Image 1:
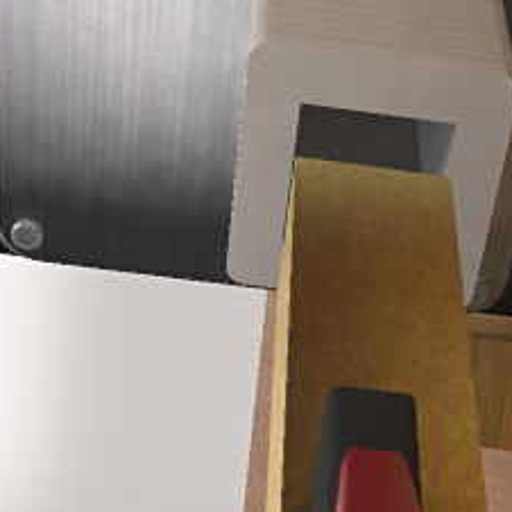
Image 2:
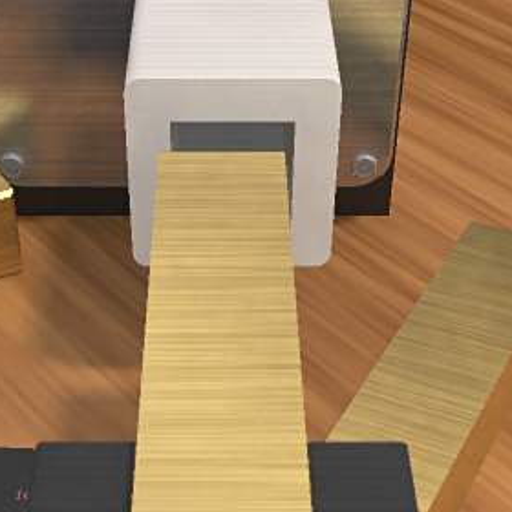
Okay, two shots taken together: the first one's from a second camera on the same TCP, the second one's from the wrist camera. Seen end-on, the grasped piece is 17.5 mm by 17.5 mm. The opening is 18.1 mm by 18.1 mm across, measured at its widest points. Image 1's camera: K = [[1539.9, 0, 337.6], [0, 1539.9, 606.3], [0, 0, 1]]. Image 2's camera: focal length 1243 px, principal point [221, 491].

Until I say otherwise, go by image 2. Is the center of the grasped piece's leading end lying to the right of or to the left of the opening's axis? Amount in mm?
1.6 mm left

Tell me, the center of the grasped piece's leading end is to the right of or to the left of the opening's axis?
Left

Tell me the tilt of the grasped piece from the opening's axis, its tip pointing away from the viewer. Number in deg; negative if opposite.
0
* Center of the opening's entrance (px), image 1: [366, 185]
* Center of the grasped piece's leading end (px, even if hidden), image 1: [361, 232]
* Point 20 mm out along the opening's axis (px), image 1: [369, 274]
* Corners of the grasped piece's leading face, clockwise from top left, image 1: [301, 160], [442, 179], [417, 300], [284, 283]
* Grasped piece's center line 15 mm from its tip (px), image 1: [363, 303]
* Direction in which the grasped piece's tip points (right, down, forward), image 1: [0.00, -0.69, 0.73]
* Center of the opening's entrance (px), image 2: [232, 177]
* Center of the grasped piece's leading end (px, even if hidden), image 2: [221, 204]
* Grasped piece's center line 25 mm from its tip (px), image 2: [221, 304]
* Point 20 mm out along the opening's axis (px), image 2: [233, 251]
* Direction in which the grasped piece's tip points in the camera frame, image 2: [0.00, -0.69, 0.73]
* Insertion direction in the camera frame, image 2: [0.00, -0.69, 0.73]
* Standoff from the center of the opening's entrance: 8.4 mm
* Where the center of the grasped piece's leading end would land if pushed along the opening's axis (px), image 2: [221, 174]
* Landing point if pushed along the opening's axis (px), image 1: [360, 196]

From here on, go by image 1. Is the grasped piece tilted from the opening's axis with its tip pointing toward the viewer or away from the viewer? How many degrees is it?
0°
